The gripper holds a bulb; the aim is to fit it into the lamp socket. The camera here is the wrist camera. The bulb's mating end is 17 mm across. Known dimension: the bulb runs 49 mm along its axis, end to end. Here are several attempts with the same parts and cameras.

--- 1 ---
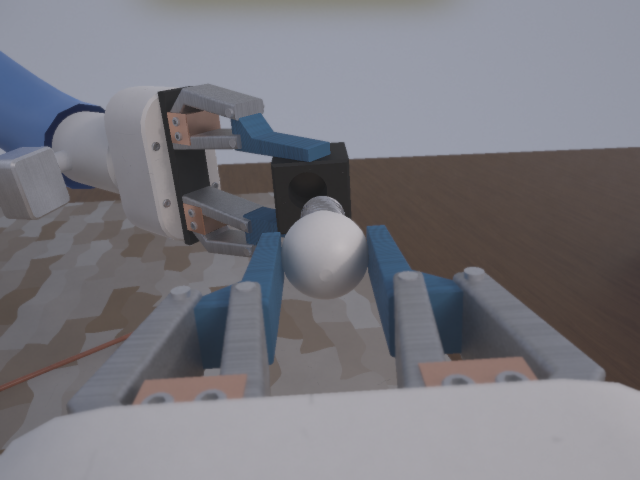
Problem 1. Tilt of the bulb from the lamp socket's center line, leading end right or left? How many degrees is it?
0°

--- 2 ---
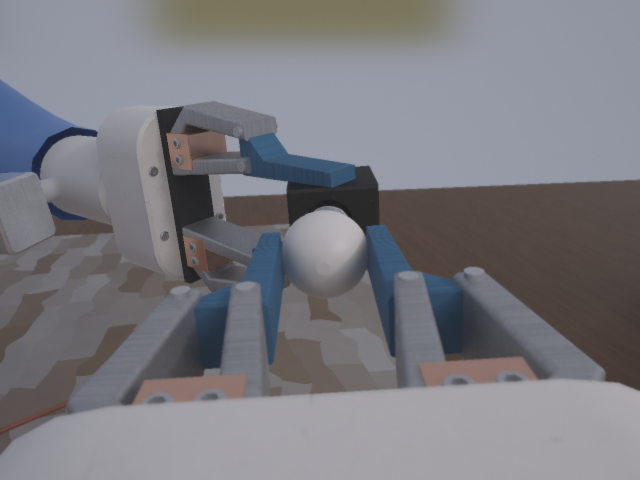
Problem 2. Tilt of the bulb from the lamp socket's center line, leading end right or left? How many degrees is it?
3° right

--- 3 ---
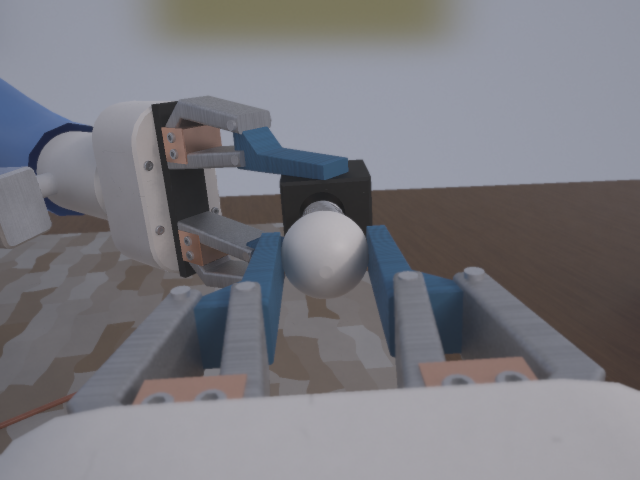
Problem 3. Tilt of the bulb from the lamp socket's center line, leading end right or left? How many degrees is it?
0°

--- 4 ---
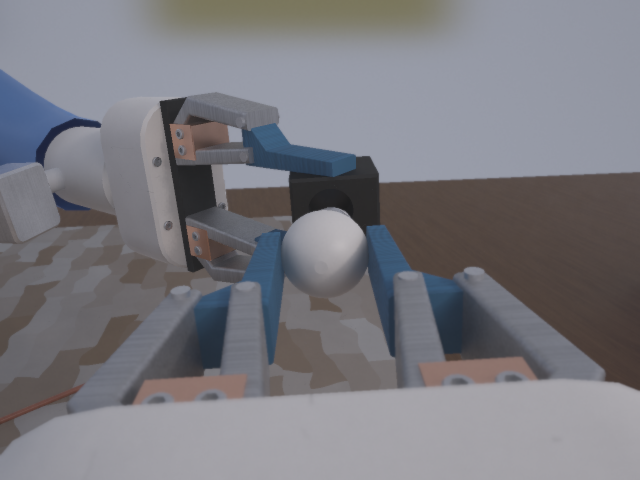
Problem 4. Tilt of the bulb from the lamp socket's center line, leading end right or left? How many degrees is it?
5° right

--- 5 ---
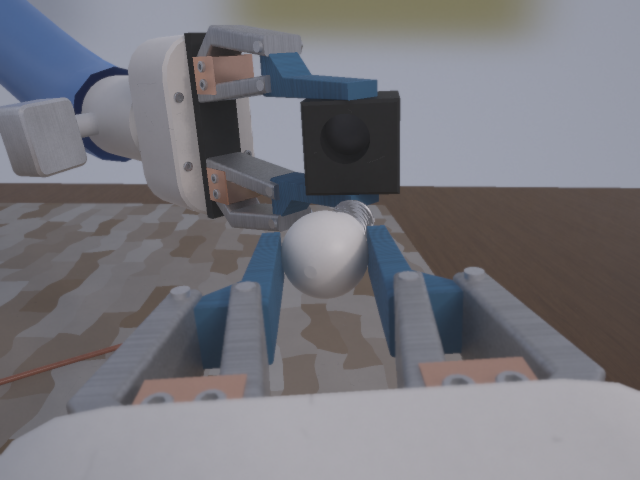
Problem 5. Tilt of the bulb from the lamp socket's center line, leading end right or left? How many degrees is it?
12° right
